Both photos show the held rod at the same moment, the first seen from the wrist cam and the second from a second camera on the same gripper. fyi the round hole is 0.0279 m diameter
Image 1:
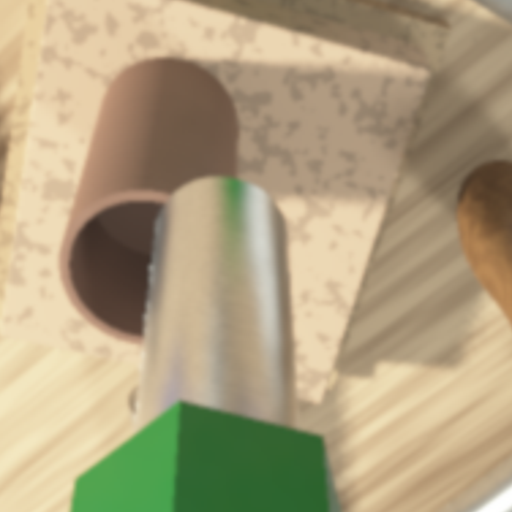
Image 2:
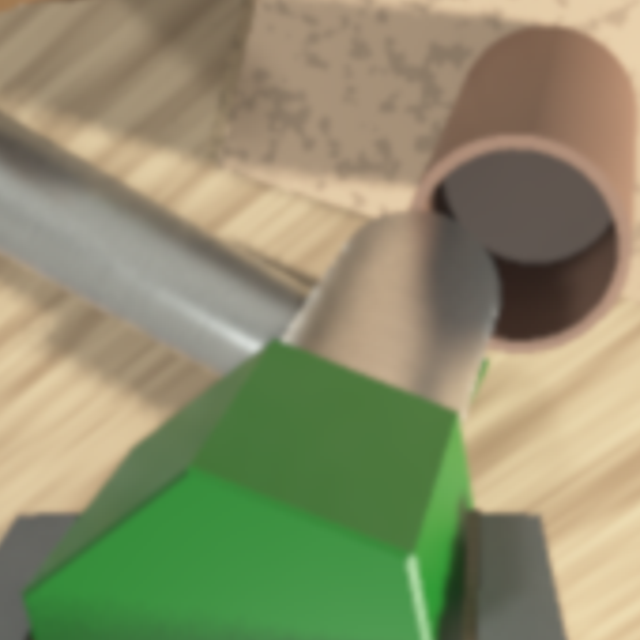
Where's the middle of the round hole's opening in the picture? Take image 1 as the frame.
(147, 271)

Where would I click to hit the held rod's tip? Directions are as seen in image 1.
(222, 237)

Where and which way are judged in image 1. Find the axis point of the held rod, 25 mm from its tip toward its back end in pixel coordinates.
(220, 312)

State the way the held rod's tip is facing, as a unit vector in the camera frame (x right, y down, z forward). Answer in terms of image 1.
[-0.09, -0.64, 0.76]

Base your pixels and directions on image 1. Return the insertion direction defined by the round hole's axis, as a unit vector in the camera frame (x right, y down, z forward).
[-0.08, -0.60, 0.79]

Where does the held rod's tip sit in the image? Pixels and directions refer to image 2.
(414, 292)

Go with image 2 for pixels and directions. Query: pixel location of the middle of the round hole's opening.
(516, 247)

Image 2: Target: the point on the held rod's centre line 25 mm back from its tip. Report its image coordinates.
(387, 352)

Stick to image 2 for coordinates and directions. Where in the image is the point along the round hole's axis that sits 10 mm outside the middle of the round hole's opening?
(511, 272)

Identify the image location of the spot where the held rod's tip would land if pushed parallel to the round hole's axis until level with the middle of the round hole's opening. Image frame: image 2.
(415, 290)

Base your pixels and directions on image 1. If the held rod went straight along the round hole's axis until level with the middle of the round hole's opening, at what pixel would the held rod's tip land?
(222, 235)

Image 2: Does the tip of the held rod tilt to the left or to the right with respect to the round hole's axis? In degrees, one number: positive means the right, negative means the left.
1

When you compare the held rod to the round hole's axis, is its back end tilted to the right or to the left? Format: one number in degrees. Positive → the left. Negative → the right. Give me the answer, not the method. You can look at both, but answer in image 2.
1

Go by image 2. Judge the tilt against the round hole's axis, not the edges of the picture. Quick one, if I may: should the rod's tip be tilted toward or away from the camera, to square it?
Toward

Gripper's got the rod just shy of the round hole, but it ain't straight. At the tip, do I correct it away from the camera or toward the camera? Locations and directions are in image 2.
Toward

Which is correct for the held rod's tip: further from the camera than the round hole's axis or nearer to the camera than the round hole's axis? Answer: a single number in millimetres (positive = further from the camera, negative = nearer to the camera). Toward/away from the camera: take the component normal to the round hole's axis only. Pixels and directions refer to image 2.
10.3

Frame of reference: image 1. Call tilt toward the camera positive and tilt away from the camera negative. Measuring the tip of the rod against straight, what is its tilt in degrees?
+3°

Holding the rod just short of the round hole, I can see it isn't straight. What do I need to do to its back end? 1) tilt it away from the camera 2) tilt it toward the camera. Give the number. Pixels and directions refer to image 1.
2
